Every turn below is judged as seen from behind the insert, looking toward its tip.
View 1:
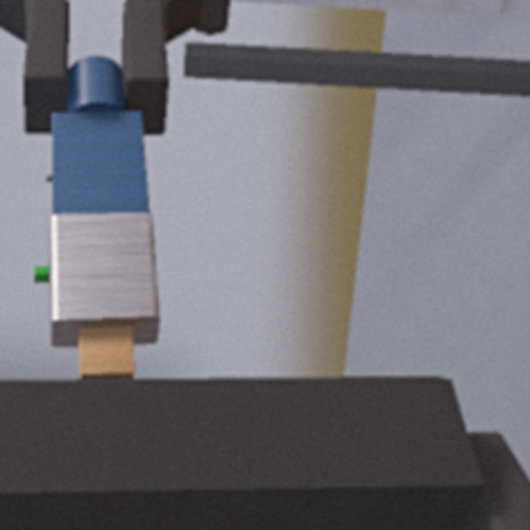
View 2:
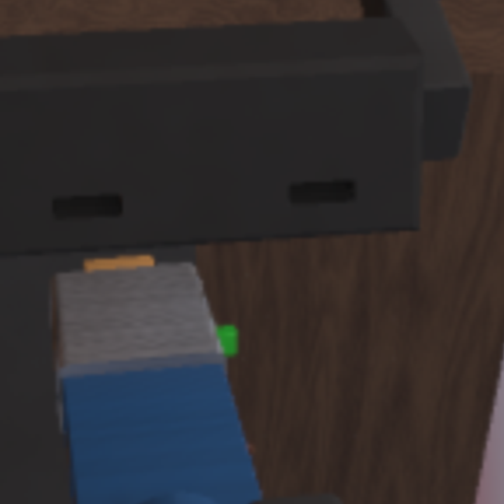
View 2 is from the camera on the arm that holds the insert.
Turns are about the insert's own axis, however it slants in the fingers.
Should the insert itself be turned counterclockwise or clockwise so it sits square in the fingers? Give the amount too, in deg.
0°
